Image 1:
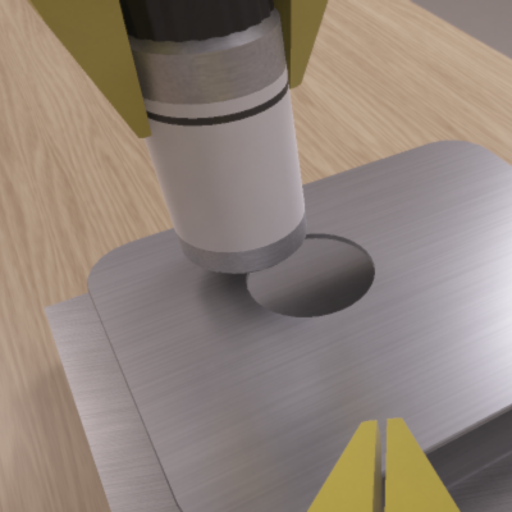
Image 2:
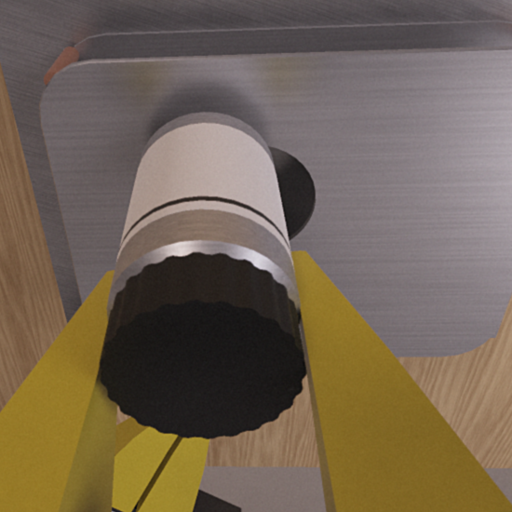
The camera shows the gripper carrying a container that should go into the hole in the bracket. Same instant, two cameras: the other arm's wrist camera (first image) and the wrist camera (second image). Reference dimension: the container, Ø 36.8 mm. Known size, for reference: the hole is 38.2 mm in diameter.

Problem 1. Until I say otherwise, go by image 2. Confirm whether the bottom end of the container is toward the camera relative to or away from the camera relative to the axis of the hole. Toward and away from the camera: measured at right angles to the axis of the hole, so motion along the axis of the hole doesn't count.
toward

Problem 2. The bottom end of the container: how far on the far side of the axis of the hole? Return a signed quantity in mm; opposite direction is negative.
-15.3

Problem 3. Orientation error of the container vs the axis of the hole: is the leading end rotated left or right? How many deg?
left, 1°
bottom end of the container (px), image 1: (245, 238)
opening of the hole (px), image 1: (311, 272)
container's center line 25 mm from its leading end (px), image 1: (227, 158)
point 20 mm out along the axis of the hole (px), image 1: (302, 214)
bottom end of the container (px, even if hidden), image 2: (206, 171)
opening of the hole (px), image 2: (252, 201)
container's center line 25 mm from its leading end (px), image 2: (205, 223)
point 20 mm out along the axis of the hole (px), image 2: (255, 241)
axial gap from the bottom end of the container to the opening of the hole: 7.9 mm
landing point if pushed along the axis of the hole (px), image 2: (207, 158)
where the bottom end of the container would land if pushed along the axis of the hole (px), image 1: (250, 259)

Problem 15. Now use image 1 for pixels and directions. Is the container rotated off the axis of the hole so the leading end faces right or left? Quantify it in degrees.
0°
